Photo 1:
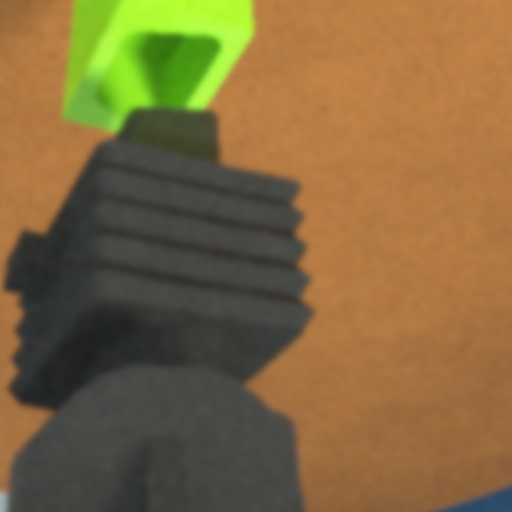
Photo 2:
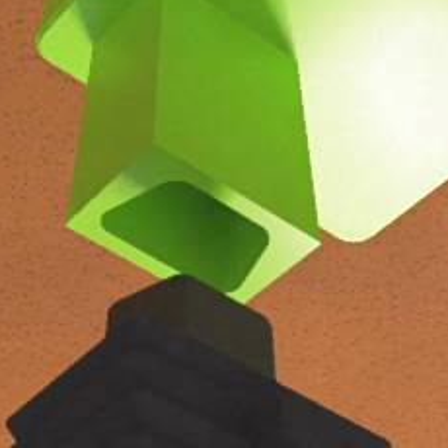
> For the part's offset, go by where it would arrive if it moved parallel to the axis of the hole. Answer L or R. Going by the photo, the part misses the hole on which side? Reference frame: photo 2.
R

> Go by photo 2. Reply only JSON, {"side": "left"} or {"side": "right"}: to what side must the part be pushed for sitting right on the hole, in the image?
{"side": "left"}
